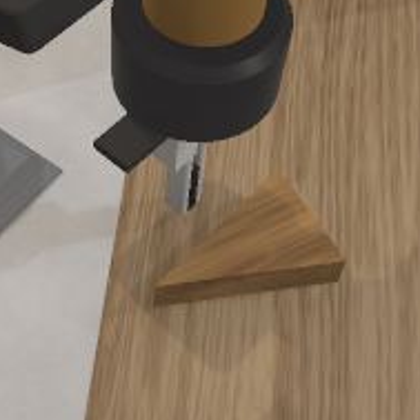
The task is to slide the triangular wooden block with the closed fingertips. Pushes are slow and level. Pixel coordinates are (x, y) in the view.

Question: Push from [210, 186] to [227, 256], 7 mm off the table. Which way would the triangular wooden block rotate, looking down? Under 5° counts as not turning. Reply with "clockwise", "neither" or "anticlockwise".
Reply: anticlockwise
